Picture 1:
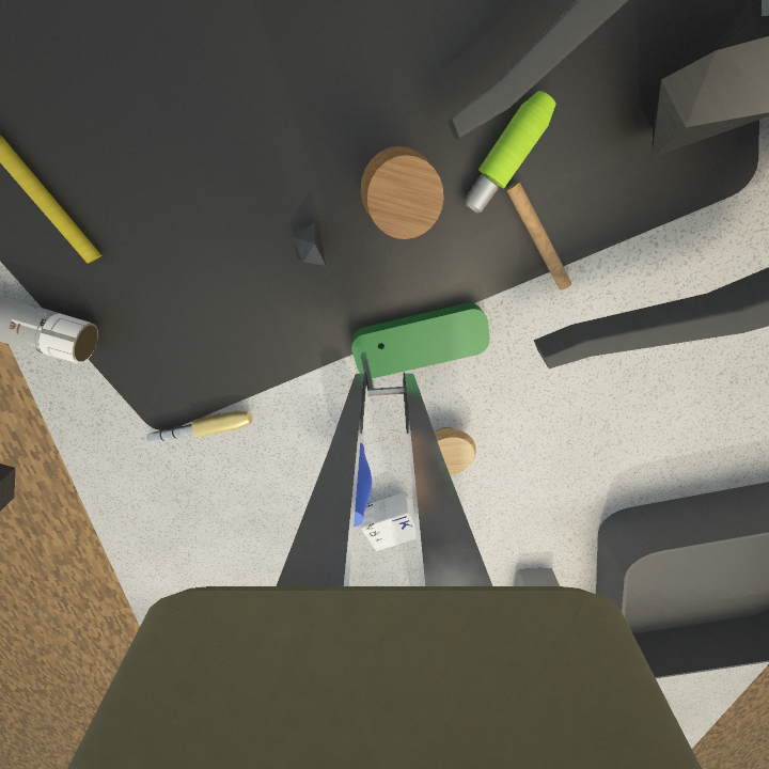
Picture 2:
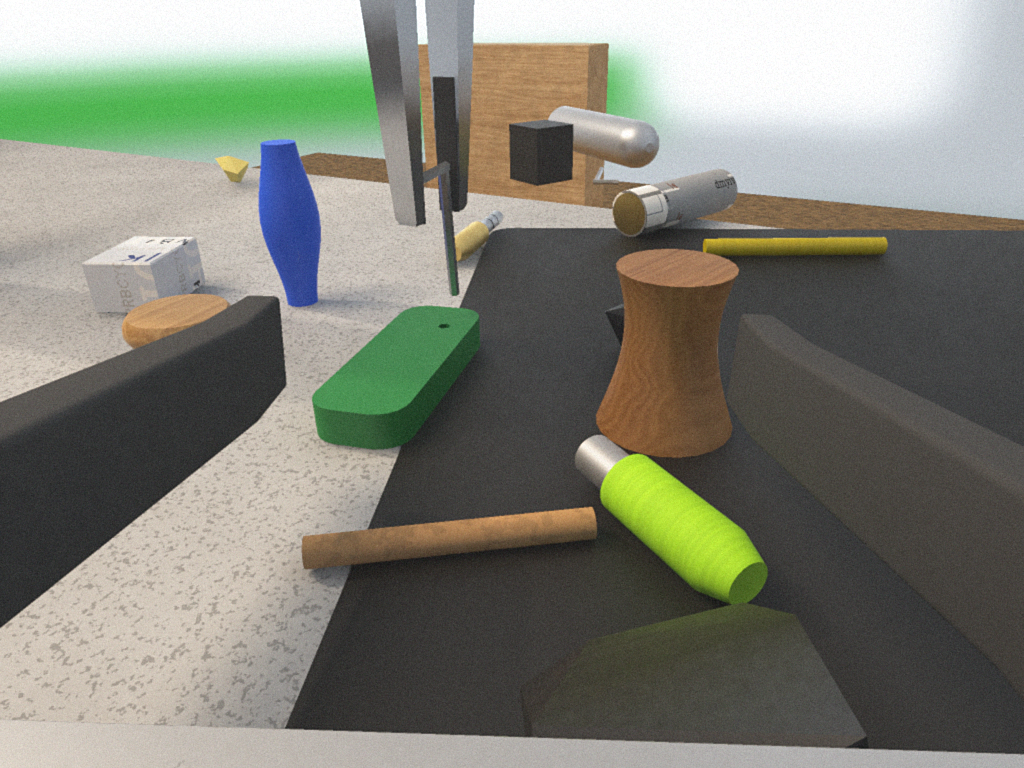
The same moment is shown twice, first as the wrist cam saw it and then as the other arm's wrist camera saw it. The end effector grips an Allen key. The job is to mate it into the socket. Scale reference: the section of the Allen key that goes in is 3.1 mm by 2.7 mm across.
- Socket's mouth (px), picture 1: [381, 346]
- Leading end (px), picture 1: [363, 354]
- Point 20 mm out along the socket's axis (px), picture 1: [382, 363]
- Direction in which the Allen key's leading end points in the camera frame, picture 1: [-0.13, -0.46, 0.88]
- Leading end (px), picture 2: [454, 294]
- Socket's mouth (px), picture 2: [444, 326]
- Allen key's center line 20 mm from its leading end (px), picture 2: [448, 232]
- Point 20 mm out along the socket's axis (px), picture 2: [439, 261]
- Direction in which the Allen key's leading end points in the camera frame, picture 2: [0.04, 0.84, 0.54]
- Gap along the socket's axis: 7 mm
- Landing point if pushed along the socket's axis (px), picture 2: [455, 315]
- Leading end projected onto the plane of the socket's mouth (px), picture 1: [363, 349]
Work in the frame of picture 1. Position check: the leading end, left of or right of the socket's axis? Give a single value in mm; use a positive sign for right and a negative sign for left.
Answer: -9
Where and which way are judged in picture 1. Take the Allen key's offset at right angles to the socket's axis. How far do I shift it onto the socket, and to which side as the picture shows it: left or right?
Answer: 9 mm to the right
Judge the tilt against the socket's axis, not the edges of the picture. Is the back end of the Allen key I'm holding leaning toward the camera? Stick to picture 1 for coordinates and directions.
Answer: Yes.
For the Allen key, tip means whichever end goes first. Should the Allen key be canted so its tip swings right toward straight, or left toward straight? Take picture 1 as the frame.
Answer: Right
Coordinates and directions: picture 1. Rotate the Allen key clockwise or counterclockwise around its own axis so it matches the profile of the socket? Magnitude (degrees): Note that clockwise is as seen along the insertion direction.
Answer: Unclear from this view: probably between 12° clockwise and 23° counterclockwise. I'd look again from closer, or from another side.
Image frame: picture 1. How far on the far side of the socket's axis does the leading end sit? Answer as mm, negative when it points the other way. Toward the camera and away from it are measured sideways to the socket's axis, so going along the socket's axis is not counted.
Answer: 2
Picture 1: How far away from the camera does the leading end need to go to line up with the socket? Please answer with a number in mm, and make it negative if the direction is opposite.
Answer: -2
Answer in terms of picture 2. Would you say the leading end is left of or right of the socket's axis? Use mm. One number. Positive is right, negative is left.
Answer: 4
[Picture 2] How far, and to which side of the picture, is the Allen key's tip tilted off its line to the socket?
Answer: 2° to the right
